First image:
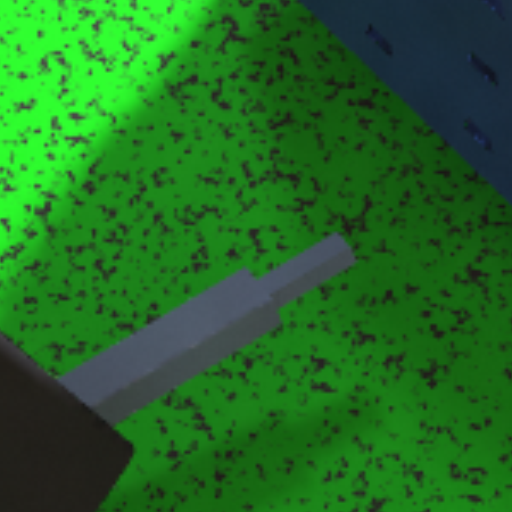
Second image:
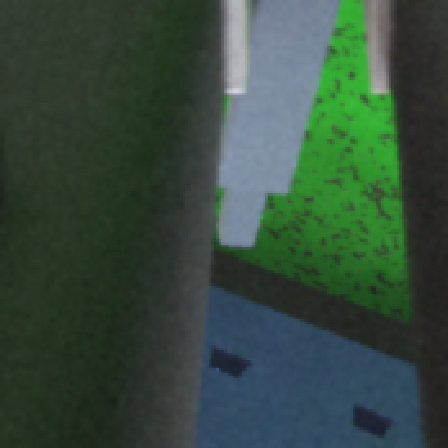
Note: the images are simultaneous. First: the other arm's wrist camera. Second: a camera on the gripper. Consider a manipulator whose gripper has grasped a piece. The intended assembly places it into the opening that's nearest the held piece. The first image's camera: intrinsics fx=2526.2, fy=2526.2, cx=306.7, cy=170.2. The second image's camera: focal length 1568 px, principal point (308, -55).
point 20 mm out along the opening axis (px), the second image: (220, 258)
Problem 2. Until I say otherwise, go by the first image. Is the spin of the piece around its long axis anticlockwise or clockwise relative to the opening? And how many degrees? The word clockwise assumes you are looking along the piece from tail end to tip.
anticlockwise, 24.4 degrees
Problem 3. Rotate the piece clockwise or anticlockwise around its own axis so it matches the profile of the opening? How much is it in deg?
clockwise, 24.4 degrees
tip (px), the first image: (346, 245)
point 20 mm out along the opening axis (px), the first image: (346, 235)
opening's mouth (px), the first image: (478, 134)
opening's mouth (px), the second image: (228, 362)
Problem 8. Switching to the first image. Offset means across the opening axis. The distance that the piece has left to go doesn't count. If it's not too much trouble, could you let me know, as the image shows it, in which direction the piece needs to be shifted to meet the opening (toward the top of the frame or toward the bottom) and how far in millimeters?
Toward the top of the frame, 1 mm
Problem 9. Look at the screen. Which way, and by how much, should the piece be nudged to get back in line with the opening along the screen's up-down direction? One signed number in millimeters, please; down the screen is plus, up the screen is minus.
-1 mm
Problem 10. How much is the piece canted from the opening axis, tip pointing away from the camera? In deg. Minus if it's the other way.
-8.0
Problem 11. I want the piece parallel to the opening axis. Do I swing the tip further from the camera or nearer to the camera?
further
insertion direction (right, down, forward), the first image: [0.76, -0.57, 0.32]
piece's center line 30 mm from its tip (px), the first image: (116, 383)
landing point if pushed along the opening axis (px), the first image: (475, 146)
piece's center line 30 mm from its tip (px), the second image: (285, 42)
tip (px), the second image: (236, 237)
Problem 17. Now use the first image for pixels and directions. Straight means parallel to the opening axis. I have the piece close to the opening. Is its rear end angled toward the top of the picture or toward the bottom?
Top
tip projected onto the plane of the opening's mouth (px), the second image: (242, 341)
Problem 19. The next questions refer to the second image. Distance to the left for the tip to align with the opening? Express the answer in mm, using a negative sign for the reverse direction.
2
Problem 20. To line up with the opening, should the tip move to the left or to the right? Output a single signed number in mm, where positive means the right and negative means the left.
-2
